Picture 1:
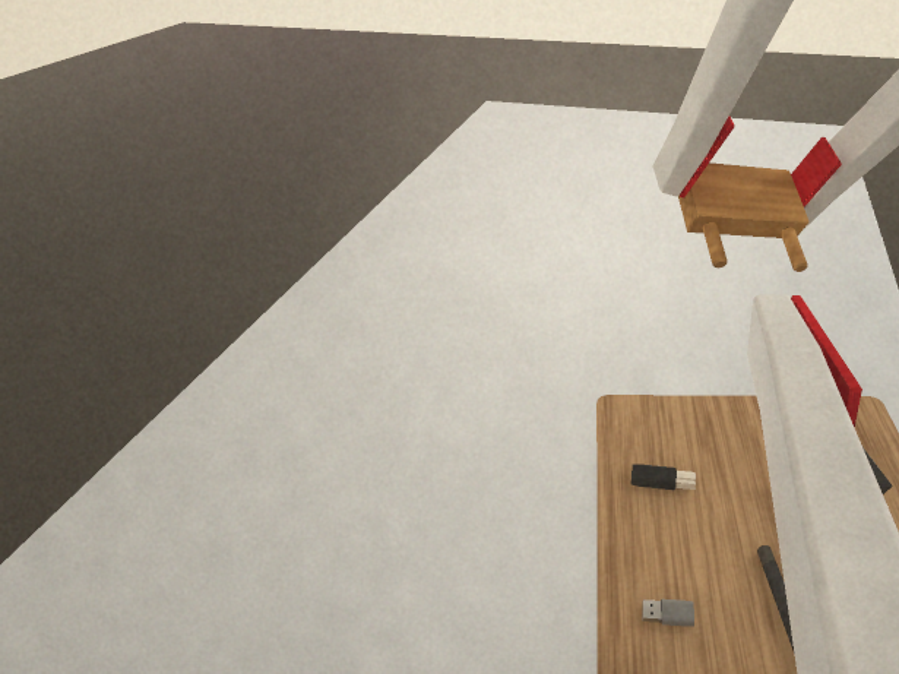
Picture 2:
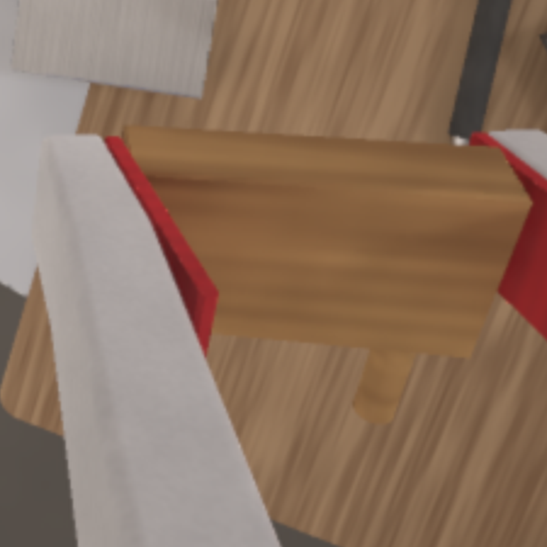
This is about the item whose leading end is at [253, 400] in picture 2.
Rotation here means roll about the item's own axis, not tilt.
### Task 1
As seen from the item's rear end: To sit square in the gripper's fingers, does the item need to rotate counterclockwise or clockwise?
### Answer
counterclockwise

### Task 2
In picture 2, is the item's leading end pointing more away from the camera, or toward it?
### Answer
away

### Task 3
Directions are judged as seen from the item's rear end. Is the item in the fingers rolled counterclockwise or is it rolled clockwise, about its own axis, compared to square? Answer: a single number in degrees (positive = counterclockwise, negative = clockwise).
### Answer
-12

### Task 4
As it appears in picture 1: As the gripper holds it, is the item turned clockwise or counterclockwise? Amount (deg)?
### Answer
12 degrees counterclockwise
